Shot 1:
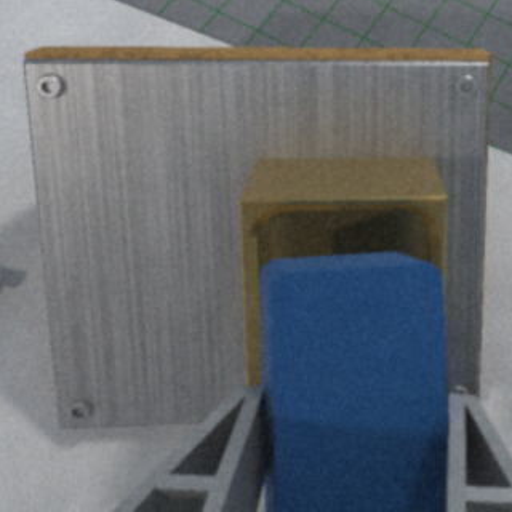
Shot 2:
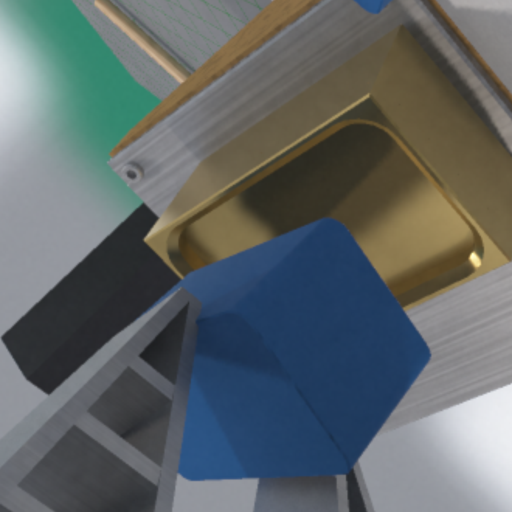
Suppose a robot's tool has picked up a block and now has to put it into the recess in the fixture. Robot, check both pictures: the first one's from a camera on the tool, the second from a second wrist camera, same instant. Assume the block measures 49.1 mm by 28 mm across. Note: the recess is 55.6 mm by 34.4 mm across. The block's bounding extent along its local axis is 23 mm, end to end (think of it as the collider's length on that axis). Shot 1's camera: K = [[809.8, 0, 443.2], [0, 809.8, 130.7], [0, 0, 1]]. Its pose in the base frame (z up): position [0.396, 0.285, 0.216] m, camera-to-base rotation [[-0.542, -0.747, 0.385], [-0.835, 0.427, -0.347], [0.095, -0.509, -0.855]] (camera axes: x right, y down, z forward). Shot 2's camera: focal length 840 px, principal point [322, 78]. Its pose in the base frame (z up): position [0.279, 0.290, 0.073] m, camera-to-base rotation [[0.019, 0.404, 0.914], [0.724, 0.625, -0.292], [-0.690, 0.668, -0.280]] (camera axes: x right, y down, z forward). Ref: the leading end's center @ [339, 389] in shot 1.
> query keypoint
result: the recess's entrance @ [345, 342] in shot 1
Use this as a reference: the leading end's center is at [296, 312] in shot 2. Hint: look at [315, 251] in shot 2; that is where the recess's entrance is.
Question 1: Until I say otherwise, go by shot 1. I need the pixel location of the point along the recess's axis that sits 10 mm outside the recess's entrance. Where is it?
[345, 367]

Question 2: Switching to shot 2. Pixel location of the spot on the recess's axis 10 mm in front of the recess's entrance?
[300, 285]

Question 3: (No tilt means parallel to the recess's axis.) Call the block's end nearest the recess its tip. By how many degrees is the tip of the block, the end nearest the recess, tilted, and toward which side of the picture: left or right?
17.4° to the right

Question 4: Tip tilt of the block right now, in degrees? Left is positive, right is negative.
-17.4°

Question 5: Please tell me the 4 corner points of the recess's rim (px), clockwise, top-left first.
[162, 245], [367, 115], [488, 257], [272, 360]

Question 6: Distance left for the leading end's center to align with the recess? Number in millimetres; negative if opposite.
1

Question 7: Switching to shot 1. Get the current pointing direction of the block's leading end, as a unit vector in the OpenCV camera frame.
[-0.29, 0.07, 0.96]

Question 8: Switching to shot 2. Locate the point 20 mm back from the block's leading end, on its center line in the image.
[221, 392]

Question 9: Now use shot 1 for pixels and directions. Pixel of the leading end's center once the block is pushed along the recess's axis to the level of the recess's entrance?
[340, 345]

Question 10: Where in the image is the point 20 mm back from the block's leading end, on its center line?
[359, 418]

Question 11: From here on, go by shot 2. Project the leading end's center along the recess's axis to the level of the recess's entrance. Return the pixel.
[321, 253]

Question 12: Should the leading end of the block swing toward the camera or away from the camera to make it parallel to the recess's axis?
Away

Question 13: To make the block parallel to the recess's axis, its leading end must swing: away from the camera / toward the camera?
Away
